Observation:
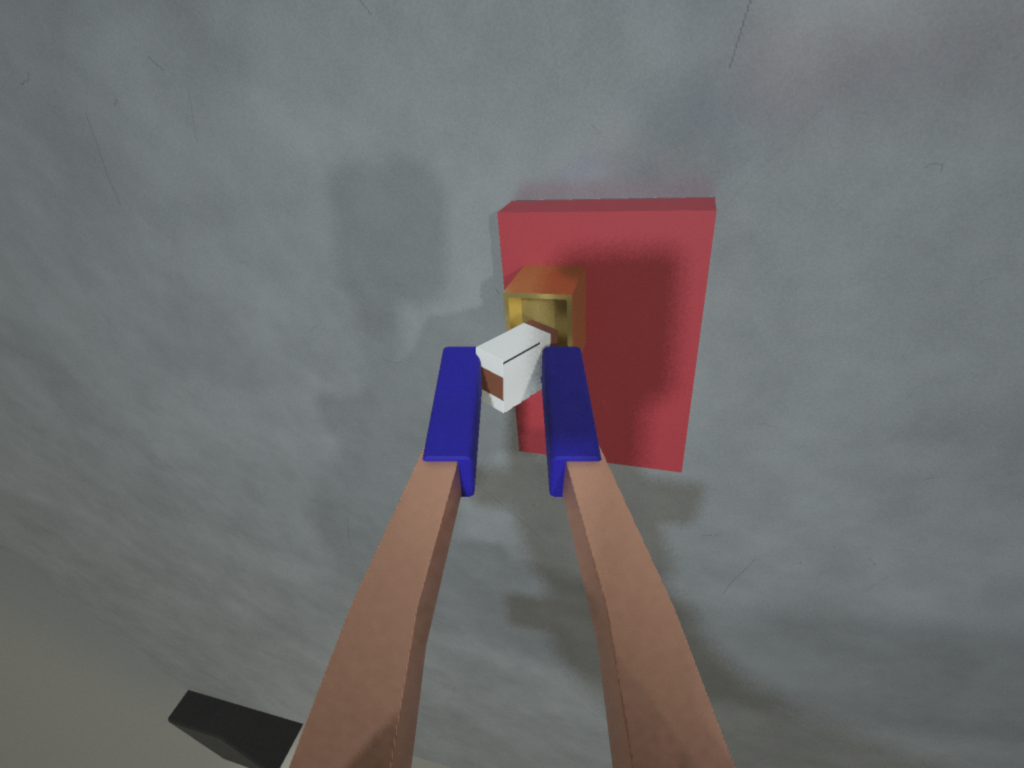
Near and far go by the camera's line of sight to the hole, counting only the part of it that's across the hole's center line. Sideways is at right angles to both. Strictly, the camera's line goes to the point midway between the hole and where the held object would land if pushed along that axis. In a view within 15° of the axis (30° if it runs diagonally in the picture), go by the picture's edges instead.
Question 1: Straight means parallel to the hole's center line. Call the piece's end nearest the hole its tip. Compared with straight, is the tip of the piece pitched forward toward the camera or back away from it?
The tip is pitched forward toward the camera.
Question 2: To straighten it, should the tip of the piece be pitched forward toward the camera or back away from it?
The tip should be pitched back away from the camera.
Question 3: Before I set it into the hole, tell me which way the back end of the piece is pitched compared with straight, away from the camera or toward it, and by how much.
Away from the camera by 12°
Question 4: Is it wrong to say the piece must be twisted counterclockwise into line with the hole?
No
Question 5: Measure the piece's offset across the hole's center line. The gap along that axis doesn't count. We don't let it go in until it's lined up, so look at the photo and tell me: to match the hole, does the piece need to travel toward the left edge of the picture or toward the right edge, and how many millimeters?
Toward the left edge, 3.1 mm
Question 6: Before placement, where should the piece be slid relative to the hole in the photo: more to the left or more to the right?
It should be slid more to the left.
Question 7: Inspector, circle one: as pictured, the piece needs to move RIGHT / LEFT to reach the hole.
Left
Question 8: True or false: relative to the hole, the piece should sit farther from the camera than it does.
True
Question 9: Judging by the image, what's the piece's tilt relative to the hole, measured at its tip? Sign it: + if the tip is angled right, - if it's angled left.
24°
